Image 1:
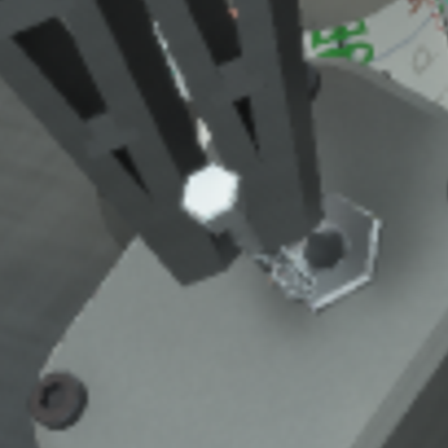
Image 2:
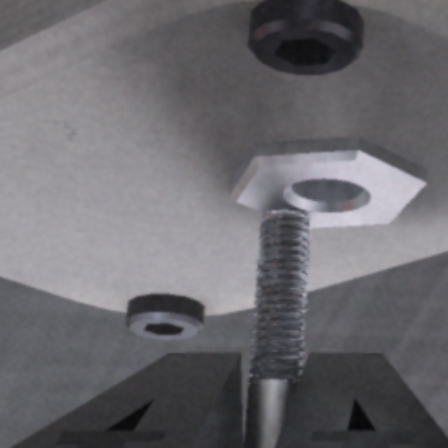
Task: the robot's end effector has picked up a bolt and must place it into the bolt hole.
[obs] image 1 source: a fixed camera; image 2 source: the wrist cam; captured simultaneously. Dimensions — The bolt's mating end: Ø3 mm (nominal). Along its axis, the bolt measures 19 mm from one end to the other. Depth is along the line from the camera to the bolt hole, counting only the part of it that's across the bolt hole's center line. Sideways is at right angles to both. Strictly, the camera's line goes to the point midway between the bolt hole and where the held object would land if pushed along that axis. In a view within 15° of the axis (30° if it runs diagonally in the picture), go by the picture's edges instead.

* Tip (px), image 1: (301, 286)
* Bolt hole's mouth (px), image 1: (322, 247)
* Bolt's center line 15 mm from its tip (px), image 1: (230, 212)
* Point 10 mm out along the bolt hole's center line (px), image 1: (276, 199)
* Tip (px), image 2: (285, 218)
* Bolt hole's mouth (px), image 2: (327, 196)
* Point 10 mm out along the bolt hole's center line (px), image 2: (318, 374)
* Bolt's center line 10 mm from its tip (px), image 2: (274, 392)
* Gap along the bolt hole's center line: 0 mm
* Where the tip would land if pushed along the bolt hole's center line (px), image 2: (285, 216)
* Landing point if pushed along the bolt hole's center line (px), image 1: (302, 286)
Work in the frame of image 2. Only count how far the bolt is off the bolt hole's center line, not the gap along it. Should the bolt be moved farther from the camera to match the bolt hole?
No
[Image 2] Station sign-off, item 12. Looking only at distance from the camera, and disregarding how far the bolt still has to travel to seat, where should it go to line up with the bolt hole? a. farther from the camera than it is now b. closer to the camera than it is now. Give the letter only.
b
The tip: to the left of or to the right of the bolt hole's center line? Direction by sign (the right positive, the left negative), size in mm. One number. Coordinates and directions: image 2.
-2
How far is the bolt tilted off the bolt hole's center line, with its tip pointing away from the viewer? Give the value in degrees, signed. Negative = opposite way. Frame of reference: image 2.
0.6
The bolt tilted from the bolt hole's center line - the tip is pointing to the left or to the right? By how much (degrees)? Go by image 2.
Left, 0.1 degrees
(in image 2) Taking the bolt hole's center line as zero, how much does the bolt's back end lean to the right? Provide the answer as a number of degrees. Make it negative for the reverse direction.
0.1
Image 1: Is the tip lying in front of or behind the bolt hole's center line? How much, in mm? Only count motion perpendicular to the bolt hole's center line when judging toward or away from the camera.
In front, 1 mm
